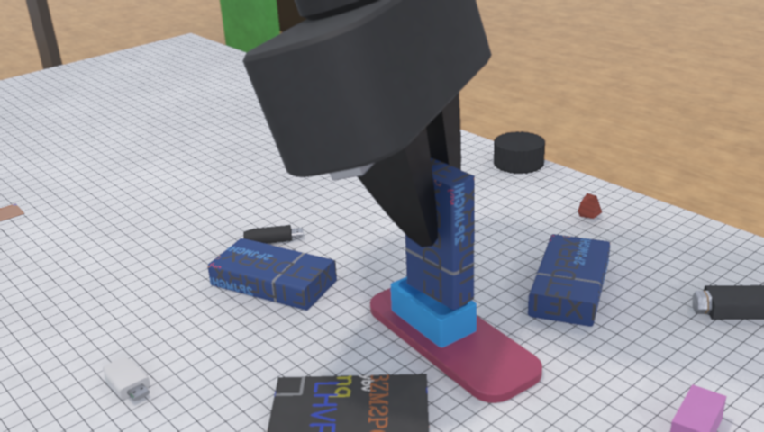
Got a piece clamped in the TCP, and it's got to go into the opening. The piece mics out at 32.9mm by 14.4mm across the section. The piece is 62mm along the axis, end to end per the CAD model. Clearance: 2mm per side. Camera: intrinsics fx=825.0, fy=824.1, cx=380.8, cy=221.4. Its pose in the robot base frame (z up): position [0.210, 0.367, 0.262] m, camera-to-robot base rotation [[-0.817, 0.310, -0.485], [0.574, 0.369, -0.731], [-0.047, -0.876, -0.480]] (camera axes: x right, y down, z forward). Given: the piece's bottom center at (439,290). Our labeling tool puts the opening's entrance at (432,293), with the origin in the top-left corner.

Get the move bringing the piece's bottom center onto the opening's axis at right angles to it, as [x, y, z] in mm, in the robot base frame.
[-4.3, -11.4, 0.0]

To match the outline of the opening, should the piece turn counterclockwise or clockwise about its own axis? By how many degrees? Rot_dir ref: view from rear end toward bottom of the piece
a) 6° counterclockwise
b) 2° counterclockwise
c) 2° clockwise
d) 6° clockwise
d

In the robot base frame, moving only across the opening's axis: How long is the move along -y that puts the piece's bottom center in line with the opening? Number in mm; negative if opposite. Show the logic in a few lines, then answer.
Move right ≈ -3.6 mm, along [-0.79, 0.61, 0.00]
Move to the far side ≈ 11.7 mm, along [-0.61, -0.79, 0.00]
y: -3.6 × 0.61 + 11.7 × -0.79 = -11.4 mm
Final answer: 11.4

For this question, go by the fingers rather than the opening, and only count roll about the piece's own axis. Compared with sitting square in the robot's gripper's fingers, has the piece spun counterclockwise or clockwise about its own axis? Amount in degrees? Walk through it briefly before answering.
Across its bottom, its midline runs from (428,296) to (450,284)
Square in the fingers, that would run from (434,298) to (444,282)
So it's rolled about 26° clockwise
Final answer: 26° clockwise

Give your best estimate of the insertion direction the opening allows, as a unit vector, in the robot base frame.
[0.00, 0.00, -1.00]

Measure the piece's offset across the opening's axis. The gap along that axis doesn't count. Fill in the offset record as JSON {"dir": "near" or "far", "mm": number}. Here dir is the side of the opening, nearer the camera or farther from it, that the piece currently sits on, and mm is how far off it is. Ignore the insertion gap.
{"dir": "near", "mm": 11.7}

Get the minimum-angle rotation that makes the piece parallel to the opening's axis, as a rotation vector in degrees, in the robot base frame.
[0, 0, 0]

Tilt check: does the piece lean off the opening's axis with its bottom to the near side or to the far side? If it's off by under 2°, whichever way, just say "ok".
ok

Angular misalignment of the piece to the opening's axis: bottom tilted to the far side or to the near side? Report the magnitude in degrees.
0°

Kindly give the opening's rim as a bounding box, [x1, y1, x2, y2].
[395, 271, 471, 317]

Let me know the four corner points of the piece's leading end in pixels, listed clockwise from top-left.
(405,282), (426,271), (476,297), (454,310)

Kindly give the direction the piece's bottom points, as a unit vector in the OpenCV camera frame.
[0.05, 0.88, 0.48]

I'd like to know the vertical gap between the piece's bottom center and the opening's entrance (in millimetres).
9.4

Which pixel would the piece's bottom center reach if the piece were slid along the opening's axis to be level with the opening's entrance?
(440,306)

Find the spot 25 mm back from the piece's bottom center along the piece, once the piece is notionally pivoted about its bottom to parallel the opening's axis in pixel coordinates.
(439,244)
